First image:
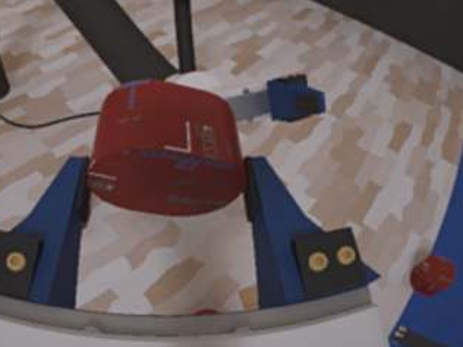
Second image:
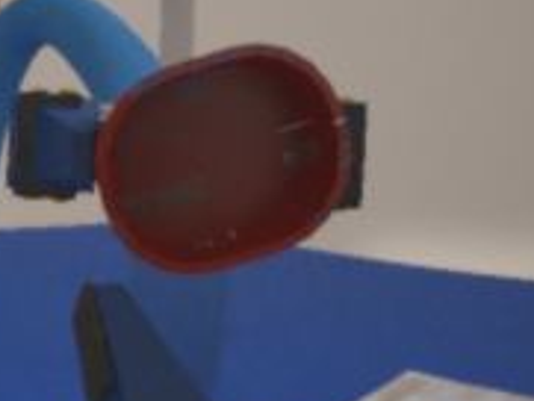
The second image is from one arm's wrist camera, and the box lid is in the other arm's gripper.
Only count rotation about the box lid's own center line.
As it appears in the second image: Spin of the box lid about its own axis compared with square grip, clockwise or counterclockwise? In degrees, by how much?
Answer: Counterclockwise, 18°
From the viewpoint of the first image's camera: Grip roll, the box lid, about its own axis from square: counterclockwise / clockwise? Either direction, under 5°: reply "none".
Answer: Clockwise
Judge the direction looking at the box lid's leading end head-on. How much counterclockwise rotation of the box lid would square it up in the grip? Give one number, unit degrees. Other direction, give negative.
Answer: -18
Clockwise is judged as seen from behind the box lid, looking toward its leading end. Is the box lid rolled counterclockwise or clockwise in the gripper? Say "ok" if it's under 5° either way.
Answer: Clockwise
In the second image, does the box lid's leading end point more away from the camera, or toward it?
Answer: Toward
